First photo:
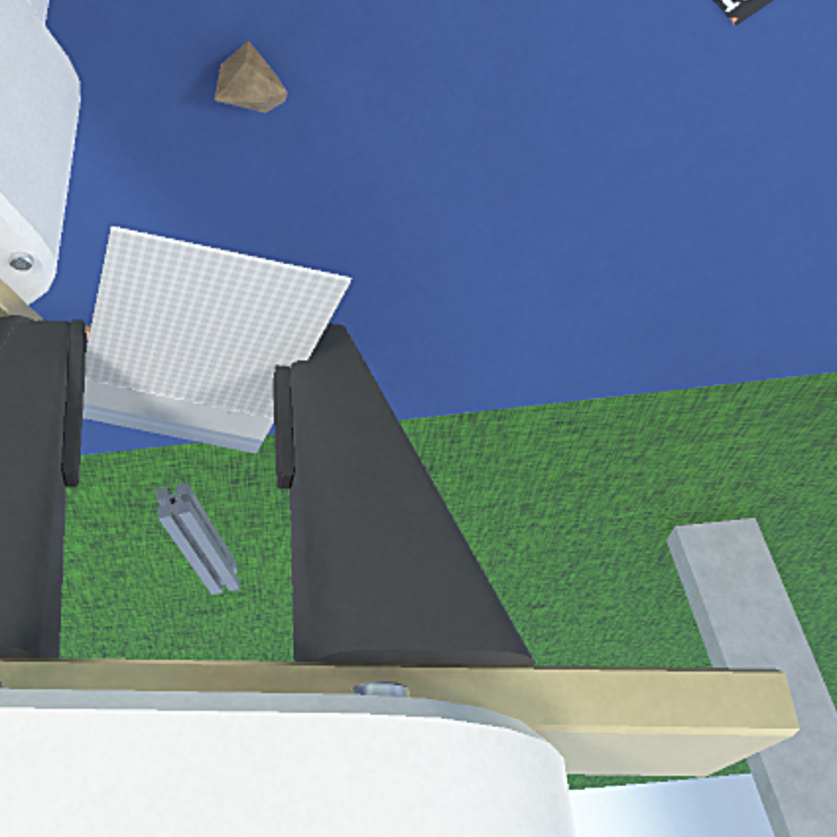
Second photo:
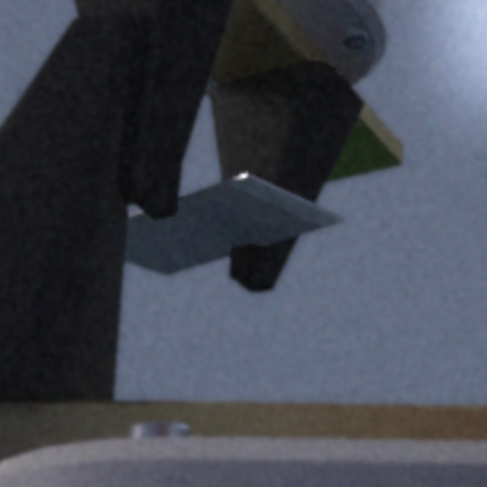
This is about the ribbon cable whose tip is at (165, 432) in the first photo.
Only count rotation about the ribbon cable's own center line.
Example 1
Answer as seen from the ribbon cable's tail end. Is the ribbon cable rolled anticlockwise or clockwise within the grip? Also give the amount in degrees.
Clockwise, 8°

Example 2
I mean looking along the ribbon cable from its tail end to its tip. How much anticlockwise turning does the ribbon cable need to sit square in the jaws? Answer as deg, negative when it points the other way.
+8

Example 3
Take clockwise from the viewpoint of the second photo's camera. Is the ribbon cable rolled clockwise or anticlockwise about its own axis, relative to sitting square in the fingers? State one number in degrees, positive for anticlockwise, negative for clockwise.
+8
